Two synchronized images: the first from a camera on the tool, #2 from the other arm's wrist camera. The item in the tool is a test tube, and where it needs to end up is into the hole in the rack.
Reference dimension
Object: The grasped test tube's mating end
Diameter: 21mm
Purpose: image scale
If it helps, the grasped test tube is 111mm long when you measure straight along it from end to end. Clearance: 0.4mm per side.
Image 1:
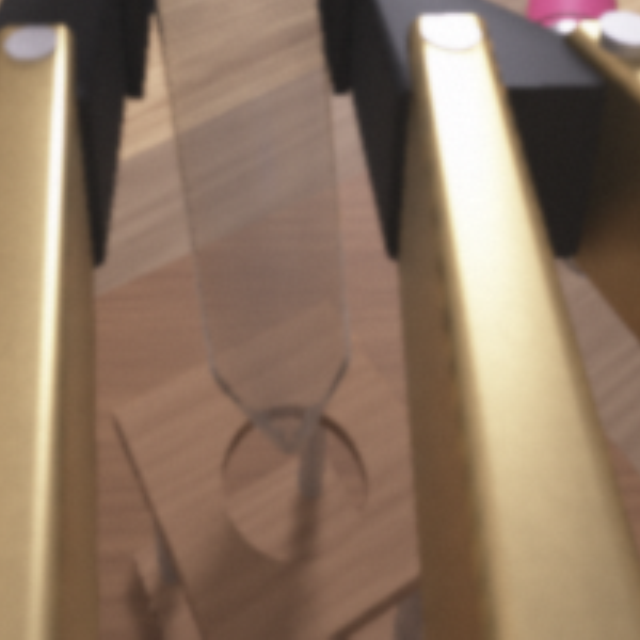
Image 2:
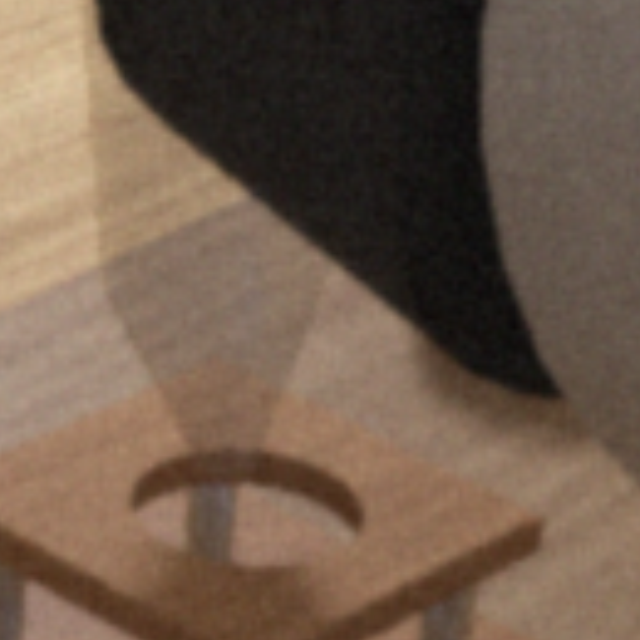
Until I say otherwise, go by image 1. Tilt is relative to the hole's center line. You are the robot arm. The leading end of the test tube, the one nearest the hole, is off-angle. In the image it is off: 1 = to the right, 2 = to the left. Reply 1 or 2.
1

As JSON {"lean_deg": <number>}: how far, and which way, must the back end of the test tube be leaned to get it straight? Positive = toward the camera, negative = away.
{"lean_deg": 10}

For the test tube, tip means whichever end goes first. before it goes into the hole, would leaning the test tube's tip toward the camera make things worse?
yes

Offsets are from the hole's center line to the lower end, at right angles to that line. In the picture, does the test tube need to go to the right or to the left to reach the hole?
It needs to go to the right.

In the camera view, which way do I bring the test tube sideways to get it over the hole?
To the right

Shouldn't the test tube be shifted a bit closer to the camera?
Yes
